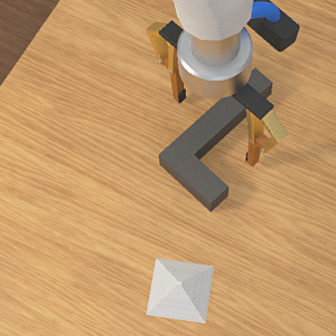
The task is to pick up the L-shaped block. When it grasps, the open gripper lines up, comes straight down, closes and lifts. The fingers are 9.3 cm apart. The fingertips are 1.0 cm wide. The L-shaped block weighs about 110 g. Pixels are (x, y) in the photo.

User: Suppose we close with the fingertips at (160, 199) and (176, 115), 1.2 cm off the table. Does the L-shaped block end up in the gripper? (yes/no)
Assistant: no
